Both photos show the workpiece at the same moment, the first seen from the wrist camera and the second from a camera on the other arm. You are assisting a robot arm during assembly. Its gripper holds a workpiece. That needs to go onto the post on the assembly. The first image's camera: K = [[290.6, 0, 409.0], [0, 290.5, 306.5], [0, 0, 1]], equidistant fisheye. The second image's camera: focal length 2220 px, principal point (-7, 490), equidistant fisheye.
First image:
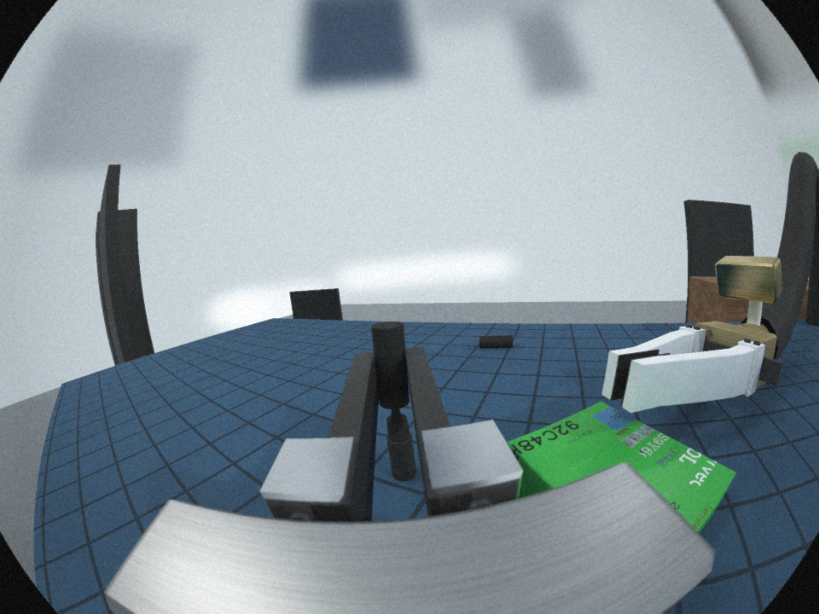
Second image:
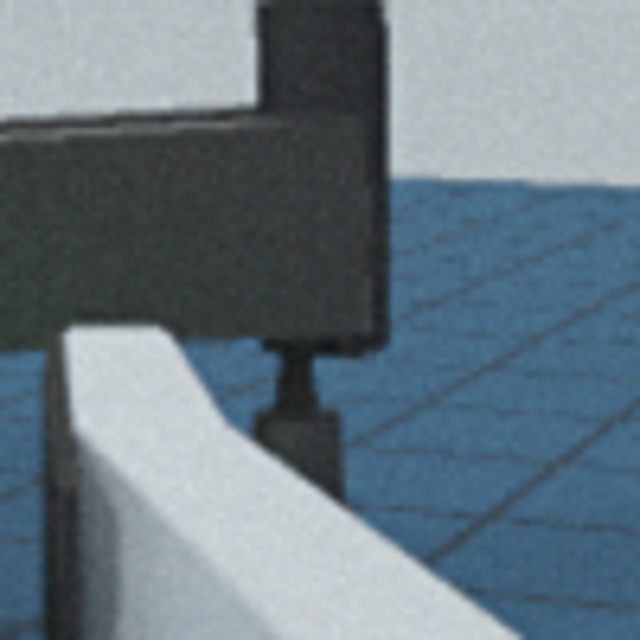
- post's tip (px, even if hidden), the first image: (395, 406)
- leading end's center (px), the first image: (394, 402)
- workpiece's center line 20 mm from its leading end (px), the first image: (391, 366)
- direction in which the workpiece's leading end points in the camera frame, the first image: [0.07, 0.98, 0.16]
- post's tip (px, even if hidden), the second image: (295, 350)
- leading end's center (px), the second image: (324, 346)
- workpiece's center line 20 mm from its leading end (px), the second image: (323, 179)
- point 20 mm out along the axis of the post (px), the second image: (292, 183)
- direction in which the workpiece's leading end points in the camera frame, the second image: [0.03, 0.96, 0.27]
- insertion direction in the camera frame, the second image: [0.04, 0.97, 0.24]
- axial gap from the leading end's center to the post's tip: 0.4 mm
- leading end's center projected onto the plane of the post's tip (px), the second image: (324, 349)
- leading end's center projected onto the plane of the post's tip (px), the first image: (394, 403)

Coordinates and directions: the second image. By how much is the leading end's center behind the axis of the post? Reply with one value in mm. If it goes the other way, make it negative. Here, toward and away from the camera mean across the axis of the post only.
0.7

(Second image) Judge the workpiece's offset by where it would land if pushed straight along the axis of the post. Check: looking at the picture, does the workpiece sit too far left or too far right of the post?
Too far right

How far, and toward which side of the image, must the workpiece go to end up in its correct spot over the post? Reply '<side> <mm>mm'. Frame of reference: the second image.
left 3.4mm

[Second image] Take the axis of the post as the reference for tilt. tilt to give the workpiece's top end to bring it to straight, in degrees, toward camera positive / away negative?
-2°

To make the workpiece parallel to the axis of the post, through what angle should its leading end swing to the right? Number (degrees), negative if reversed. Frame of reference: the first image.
2
